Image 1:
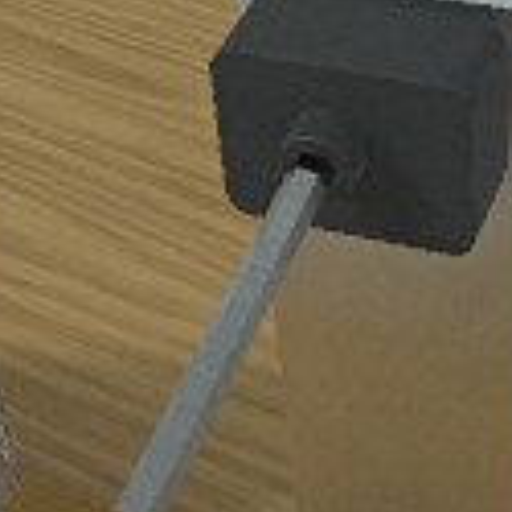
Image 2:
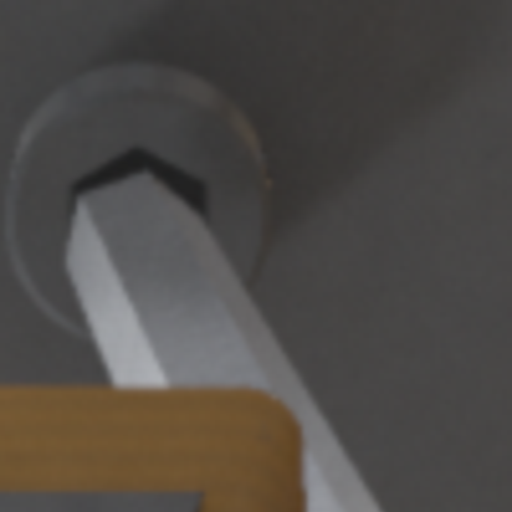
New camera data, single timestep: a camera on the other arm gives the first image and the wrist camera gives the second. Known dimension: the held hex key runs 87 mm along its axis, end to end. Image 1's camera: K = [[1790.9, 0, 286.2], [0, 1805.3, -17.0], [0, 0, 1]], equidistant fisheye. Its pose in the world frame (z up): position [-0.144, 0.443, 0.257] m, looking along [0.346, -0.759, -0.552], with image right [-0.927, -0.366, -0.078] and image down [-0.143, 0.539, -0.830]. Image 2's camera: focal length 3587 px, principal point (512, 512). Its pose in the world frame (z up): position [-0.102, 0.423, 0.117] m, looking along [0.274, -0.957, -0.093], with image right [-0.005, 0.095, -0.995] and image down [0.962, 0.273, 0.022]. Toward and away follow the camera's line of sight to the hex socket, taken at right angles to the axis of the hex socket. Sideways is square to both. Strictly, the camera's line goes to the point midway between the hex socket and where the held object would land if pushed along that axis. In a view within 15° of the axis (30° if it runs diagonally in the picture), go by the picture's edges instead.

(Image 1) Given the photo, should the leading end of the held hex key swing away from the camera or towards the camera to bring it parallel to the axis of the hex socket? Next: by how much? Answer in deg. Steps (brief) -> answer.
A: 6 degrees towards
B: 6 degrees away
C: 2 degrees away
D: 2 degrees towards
Leading end at (307, 181)
30 mm back along its center line: (211, 371)
If it were straight, that would be at (208, 352)
The difference has a component of 16.1 px away from the camera
At about 5.59 px/mm, that's 16.1 / 5.59 = 2.9 mm
Its rear end leans asin(2.9 / 30) = 6° that way, so its leading end points towards the camera
So: B

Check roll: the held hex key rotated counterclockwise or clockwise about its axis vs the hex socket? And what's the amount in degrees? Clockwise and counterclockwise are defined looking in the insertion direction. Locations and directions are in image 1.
Clockwise, 13 degrees

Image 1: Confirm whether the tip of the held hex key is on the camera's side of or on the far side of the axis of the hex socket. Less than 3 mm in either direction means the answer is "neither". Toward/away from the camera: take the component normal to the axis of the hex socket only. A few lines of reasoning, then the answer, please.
Leading end at (307, 181), hex socket at (315, 171)
Gap along the axis ≈ 2.4 mm
Pushed straight in, it lands at (314, 169)
Its miss has a component of 0.9 px towards the camera
Scale that way ≈ 5.82 px/mm
Offset = 0.9 / 5.82 = 0.2 mm
So: neither
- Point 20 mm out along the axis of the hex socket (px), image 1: (252, 279)
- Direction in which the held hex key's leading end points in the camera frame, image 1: [0.36, -0.62, 0.70]
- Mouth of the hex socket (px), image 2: (138, 222)
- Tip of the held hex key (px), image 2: (132, 238)
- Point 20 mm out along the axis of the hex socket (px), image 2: (135, 343)
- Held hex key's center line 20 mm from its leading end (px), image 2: (195, 363)
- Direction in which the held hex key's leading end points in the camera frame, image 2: [-0.20, -0.27, 0.94]
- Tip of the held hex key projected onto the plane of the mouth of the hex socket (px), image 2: (132, 226)

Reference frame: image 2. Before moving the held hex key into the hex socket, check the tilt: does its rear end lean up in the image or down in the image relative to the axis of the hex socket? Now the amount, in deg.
0 degrees

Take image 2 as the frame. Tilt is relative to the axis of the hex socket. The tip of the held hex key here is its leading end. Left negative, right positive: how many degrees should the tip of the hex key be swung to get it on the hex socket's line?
6°

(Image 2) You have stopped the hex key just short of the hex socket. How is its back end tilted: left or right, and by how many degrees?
Right, 6°
